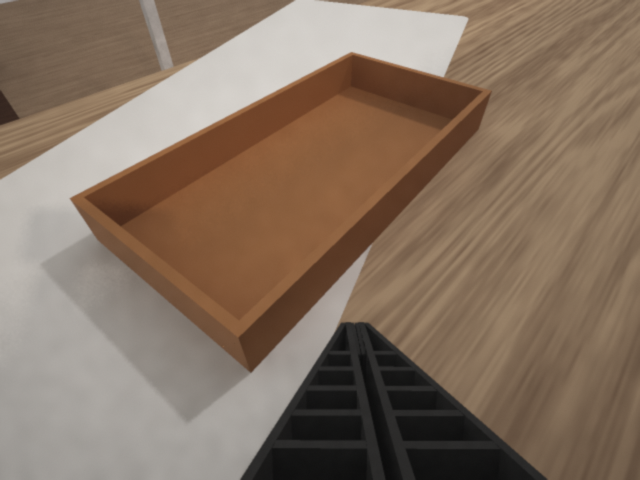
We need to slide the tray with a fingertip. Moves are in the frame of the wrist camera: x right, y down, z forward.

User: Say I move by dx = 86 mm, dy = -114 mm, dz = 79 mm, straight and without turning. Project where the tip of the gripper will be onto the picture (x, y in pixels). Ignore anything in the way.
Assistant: (499, 88)

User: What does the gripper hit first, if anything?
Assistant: Nothing
